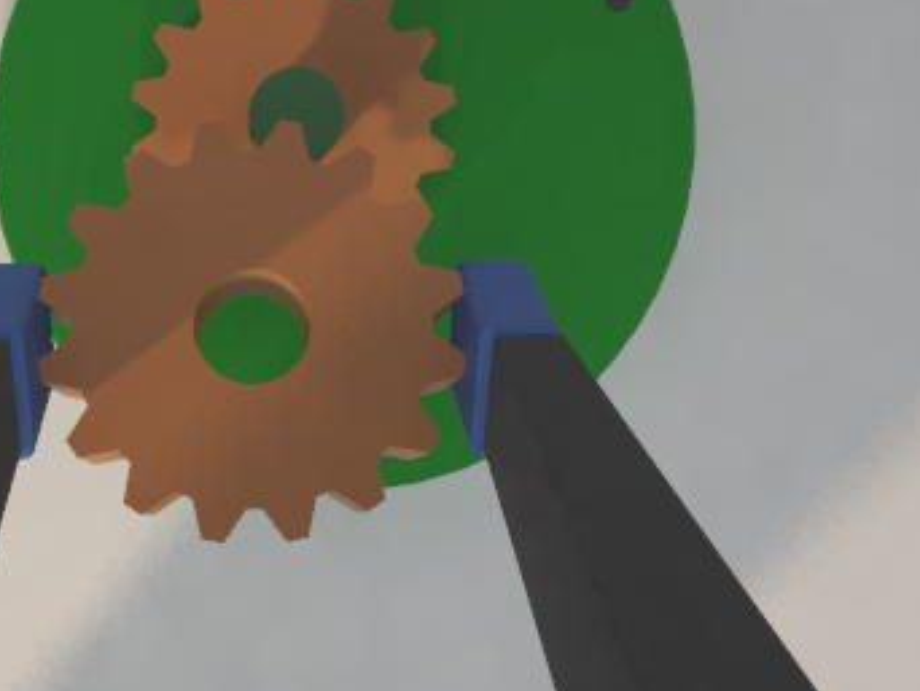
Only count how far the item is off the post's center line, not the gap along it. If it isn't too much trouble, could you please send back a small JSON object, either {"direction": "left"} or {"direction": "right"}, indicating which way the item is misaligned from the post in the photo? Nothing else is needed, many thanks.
{"direction": "left"}
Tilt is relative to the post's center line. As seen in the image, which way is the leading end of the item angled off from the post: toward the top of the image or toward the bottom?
bottom
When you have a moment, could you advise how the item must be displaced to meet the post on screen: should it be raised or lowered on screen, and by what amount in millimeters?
Raised, 29.3 mm
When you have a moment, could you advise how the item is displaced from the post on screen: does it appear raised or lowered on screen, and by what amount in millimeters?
Lowered, 29.3 mm
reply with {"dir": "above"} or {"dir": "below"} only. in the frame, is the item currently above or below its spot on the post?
{"dir": "below"}
